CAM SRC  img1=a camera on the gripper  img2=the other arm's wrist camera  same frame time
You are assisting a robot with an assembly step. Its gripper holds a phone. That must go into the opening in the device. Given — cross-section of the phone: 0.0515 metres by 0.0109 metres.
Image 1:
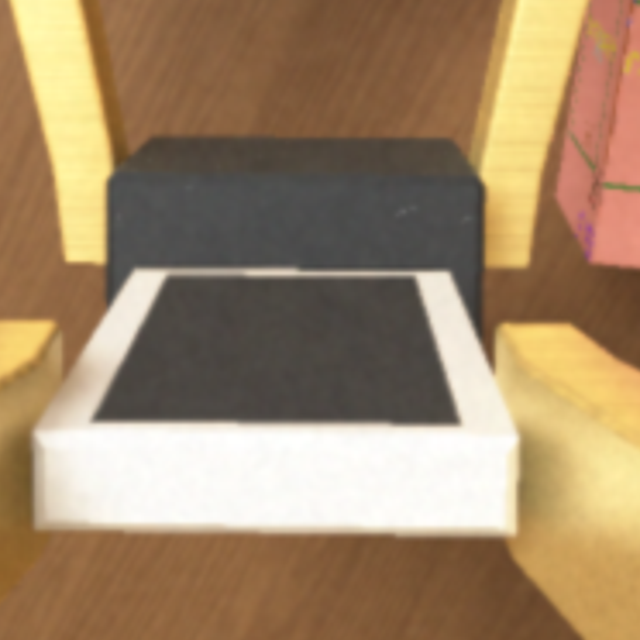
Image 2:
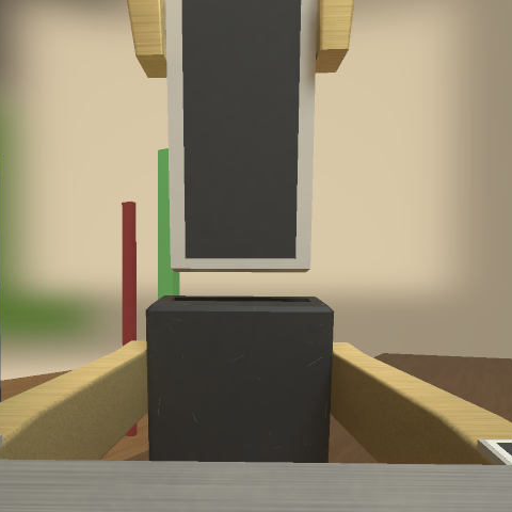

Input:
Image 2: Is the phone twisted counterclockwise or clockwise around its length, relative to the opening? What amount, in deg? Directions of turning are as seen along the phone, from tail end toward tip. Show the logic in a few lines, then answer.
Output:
Across its tip, its midline runs from (176, 271) to (304, 271)
Matched to the opening, that would run from (176, 271) to (304, 271)
So it's rolled about 0°
Answer: 0°
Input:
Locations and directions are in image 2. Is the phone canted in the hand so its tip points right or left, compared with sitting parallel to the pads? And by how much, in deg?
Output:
left, 1°
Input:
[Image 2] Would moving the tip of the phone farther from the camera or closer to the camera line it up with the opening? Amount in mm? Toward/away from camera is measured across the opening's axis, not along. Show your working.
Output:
Tip at (240, 271), opening at (241, 299)
Gap along the axis ≈ 10.9 mm
Pushed straight in, it lands at (240, 300)
Its miss has a component of 0.7 px closer to the camera
Scale that way ≈ 0.3 px/mm
Offset = 0.7 / 0.3 = 2.3 mm
Answer: farther, 2.3 mm
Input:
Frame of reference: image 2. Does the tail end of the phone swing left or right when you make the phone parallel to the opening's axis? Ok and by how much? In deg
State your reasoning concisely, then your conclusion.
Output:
Tip at (240, 271)
50 mm back along its center line: (240, 133)
If it were straight, that would be at (241, 133)
The difference has a component of 0.7 px left
At about 2.75 px/mm, that's 0.7 / 2.75 = 0.3 mm
Its tail end leans asin(0.3 / 50) = 0° that way
Answer: 0°
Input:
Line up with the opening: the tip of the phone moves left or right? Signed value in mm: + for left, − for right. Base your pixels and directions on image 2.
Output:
-0.3
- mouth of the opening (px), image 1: (291, 302)
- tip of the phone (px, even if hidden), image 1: (291, 301)
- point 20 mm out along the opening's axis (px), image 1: (288, 328)
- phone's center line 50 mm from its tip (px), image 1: (284, 376)
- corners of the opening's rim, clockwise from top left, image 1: (138, 266), (445, 269), (443, 339), (139, 335)
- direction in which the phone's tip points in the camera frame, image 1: [0.02, -0.16, 0.99]
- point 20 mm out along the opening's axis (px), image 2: (241, 247)
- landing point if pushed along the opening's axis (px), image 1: (293, 288)
